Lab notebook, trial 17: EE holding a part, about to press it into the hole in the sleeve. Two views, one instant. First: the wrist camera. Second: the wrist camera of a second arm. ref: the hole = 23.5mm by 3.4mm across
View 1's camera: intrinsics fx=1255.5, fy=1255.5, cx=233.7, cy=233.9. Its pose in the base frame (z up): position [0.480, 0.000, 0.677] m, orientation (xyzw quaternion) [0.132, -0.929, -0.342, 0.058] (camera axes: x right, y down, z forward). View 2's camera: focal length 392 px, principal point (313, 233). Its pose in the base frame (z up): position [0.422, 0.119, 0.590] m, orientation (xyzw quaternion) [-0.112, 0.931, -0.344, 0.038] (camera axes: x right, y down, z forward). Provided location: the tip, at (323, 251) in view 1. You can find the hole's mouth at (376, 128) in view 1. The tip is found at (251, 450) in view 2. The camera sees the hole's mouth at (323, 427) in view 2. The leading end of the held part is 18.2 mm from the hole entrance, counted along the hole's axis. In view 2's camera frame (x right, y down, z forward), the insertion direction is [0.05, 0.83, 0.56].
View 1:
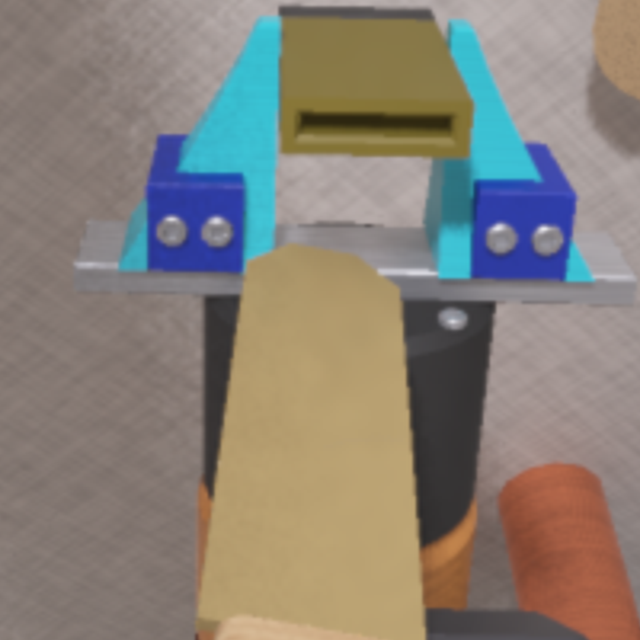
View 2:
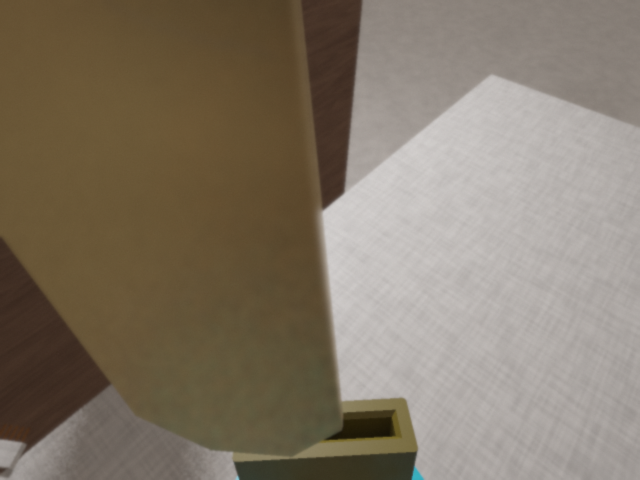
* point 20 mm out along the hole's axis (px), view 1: (388, 177)
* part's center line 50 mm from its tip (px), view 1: (316, 473)
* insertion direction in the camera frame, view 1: [0.02, -0.42, 0.91]
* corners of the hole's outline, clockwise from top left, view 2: (254, 421), (392, 414), (396, 433), (252, 441)
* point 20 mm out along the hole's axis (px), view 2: (319, 348)
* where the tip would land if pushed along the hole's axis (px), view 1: (318, 201)
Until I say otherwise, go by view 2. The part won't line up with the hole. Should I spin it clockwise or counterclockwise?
Spin it 9° counterclockwise.
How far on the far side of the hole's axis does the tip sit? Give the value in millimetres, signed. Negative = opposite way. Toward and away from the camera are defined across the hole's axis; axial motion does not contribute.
-11.2
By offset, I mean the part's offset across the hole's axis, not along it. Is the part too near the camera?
Yes
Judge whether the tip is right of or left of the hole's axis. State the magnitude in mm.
left, 10.0 mm
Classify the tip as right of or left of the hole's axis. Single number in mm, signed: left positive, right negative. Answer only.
10.0
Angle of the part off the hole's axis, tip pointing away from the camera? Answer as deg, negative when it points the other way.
3
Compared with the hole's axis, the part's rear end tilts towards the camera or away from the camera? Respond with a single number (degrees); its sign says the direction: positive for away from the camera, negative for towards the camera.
-3
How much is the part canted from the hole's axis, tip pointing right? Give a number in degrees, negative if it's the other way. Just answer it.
4
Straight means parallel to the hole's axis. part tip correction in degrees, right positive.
-4
